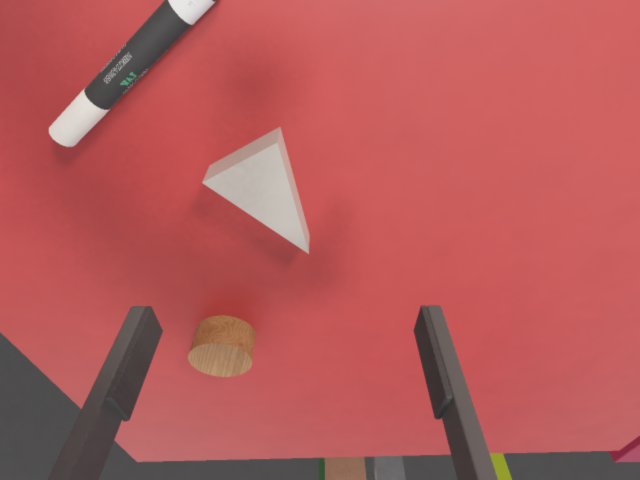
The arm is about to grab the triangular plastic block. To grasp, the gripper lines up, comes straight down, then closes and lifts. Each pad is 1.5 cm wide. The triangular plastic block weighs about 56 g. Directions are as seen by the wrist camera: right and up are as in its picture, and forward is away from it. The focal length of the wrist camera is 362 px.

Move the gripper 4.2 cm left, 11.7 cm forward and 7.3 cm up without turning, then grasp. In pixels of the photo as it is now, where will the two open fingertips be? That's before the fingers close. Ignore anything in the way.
[172, 174] and [309, 174]

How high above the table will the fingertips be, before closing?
1.4 cm

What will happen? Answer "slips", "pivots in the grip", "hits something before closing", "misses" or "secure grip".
secure grip
